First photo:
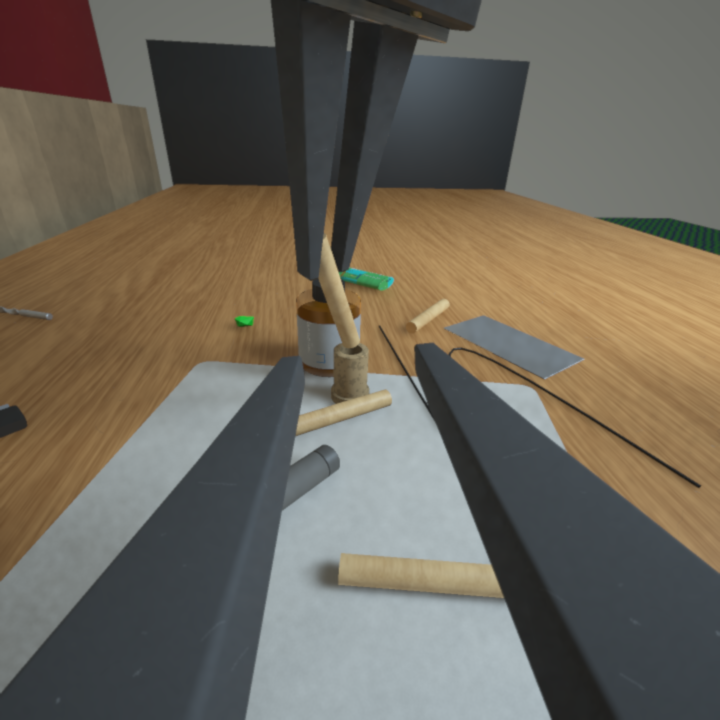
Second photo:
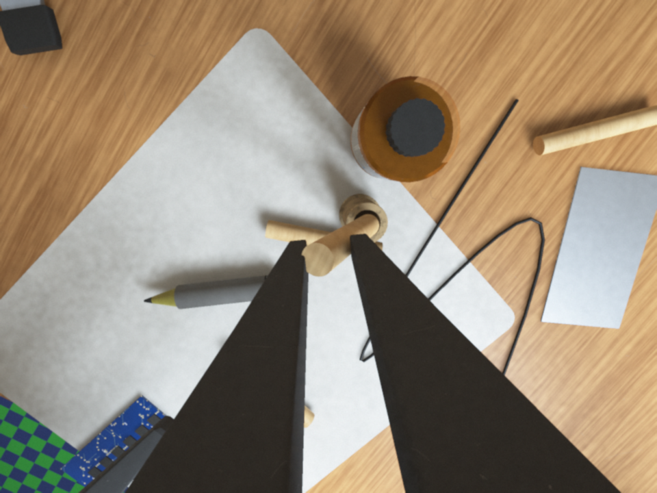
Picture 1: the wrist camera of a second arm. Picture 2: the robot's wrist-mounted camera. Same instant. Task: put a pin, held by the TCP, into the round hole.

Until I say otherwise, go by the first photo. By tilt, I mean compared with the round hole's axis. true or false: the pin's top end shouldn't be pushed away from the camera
false

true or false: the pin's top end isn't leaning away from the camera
true

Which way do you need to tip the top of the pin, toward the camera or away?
away

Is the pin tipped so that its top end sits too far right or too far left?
left
